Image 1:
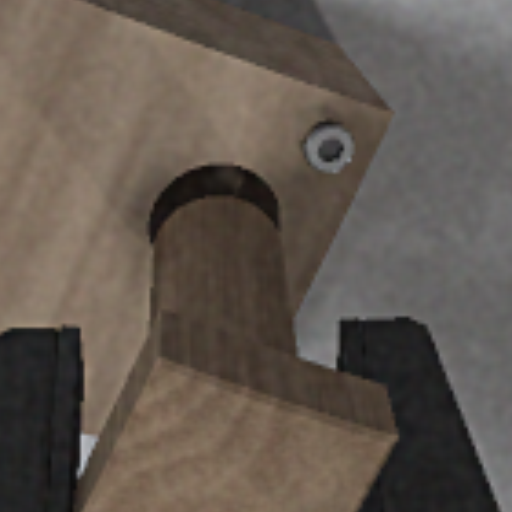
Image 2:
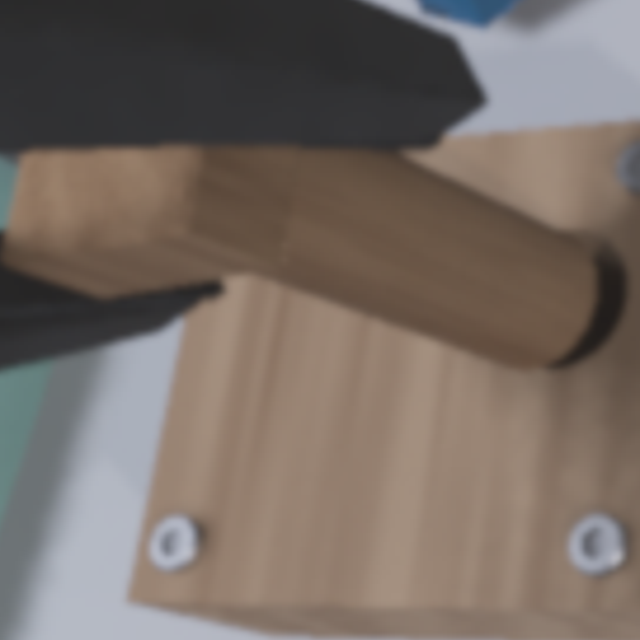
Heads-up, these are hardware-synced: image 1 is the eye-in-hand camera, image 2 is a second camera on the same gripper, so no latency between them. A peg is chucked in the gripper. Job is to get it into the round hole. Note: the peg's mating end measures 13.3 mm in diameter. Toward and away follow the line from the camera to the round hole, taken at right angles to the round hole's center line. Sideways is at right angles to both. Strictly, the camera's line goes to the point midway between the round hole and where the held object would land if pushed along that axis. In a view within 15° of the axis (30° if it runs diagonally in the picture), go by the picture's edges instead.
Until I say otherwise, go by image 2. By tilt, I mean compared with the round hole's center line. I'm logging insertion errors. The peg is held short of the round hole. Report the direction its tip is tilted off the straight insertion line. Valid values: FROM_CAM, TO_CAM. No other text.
TO_CAM
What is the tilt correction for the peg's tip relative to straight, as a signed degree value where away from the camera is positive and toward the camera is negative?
+8°
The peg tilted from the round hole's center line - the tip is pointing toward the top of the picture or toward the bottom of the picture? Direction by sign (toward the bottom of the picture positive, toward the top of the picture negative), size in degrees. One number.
-6
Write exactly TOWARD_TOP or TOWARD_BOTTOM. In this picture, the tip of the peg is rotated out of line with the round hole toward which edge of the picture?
TOWARD_TOP
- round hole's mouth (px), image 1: [215, 224]
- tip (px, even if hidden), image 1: [218, 253]
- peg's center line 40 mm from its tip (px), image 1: [226, 449]
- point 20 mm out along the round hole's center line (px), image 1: [253, 311]
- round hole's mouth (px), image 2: [561, 298]
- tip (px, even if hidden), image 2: [541, 301]
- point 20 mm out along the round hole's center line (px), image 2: [446, 225]
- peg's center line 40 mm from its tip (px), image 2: [197, 157]
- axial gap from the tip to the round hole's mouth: 3.8 mm
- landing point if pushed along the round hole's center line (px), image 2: [562, 314]
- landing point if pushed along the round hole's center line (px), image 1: [211, 237]
